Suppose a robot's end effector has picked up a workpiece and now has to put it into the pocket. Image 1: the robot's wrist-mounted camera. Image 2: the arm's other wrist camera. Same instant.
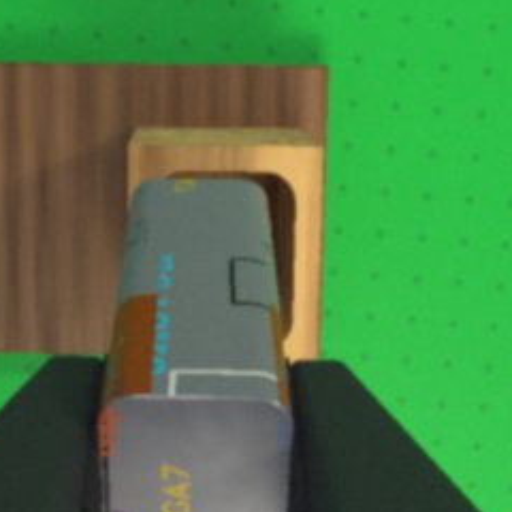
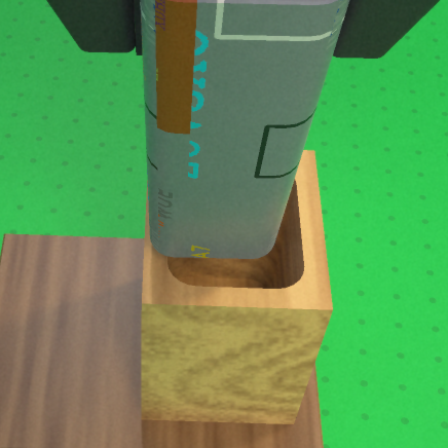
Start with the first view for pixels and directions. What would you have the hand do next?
Swing the workpiece's back end 16.8° up in the image, pivoting on its leading end. Shift the workpiece 5 mm right and 2 mm down in the image. Then guide it straight in.
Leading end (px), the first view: [198, 258]
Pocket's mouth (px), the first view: [223, 261]
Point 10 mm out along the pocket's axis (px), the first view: [226, 273]
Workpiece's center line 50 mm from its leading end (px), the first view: [195, 442]
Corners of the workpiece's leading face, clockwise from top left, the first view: [130, 177], [268, 179], [261, 334], [132, 332]
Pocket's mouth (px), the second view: [234, 221]
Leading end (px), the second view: [213, 183]
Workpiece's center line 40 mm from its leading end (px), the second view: [231, 26]
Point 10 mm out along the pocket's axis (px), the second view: [240, 181]
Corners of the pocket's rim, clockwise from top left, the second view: [169, 160], [294, 164], [306, 289], [166, 285]
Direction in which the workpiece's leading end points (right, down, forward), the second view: [0.00, 0.25, 0.97]
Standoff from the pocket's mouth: 7 mm
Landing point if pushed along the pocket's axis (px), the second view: [209, 213]
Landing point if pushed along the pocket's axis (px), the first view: [197, 250]

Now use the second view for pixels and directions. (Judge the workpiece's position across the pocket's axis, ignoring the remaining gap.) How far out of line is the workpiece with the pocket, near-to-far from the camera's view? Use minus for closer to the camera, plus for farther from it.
+1 mm

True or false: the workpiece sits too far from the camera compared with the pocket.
True
